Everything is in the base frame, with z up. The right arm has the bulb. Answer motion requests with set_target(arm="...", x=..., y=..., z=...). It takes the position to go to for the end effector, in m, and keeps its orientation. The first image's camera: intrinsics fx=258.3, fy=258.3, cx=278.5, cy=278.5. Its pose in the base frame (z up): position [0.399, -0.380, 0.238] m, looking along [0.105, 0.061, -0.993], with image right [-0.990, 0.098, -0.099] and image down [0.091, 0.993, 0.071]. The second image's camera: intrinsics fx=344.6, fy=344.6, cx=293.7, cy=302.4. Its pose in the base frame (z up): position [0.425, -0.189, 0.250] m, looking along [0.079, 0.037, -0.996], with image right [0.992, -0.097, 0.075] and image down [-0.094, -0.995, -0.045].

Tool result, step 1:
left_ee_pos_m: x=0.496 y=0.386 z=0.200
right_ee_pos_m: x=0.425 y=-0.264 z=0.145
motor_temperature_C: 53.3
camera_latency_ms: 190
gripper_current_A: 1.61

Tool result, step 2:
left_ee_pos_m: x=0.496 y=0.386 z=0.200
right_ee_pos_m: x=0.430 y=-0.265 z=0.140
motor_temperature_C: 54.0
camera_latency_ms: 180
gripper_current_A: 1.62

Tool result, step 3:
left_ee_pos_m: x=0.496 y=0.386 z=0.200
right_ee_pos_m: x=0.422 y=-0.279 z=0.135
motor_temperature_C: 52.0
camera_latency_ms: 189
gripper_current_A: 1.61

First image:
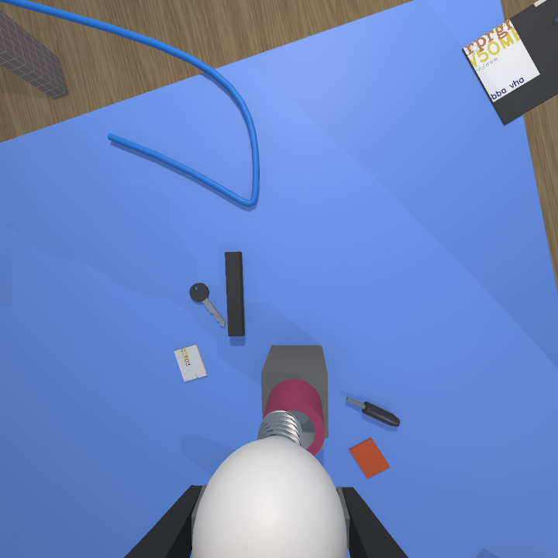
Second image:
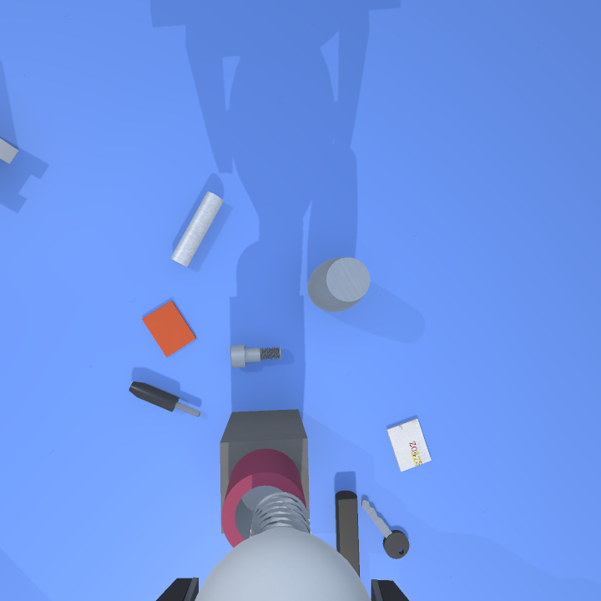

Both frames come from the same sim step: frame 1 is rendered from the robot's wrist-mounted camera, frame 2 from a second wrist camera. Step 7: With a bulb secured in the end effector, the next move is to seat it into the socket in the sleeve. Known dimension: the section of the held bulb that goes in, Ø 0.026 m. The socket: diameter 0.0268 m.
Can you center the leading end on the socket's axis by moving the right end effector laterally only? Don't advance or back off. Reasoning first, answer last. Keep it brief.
Now at x=0.422 y=-0.279 z=0.135
Move by x=-0.007 y=0.002 z=0.000
x: 0.422 - 0.007 = 0.415
y: -0.279 + 0.002 = -0.277
z: 0.135 + 0.000 = 0.135
=> set_target(arm="right", x=0.415, y=-0.277, z=0.135)
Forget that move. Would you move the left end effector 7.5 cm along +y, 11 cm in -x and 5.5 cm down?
set_target(arm="left", x=0.386, y=0.461, z=0.145)
